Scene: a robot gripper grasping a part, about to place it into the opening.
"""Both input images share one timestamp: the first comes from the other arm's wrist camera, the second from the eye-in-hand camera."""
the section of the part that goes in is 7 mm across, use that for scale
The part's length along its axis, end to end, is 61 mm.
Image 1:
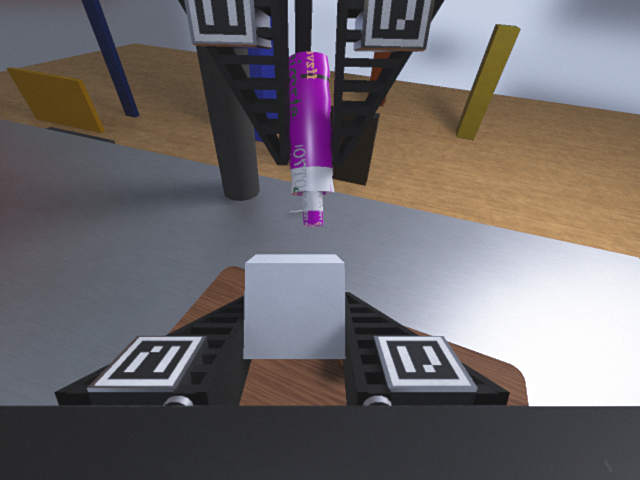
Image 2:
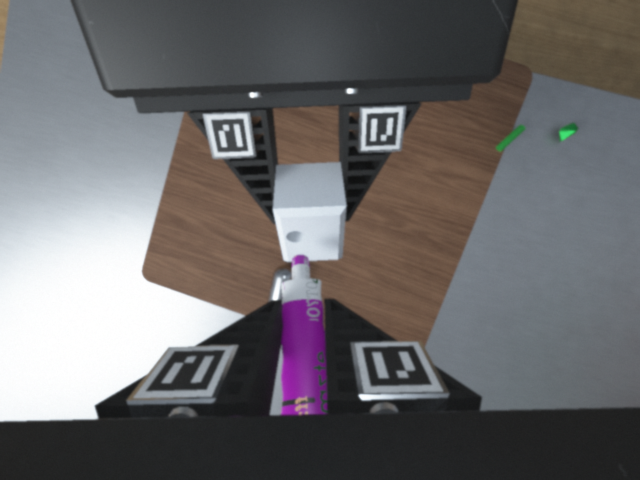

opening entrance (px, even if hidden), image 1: (318, 255)
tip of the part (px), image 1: (313, 225)
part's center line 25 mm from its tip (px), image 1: (311, 155)
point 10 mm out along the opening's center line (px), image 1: (318, 226)
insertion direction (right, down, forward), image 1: [0.00, 1.00, -0.07]
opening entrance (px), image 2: (295, 236)
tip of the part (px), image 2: (300, 258)
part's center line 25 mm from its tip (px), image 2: (302, 317)
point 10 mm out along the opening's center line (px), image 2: (295, 256)
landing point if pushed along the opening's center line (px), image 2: (300, 238)
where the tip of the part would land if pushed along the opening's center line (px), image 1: (313, 255)
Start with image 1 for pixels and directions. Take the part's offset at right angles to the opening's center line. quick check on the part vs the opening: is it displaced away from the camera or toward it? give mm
away from the camera, 1.6 mm
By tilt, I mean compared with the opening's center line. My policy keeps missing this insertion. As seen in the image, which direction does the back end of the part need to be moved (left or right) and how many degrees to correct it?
Right, 2 degrees
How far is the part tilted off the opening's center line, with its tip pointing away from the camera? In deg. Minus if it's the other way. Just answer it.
0
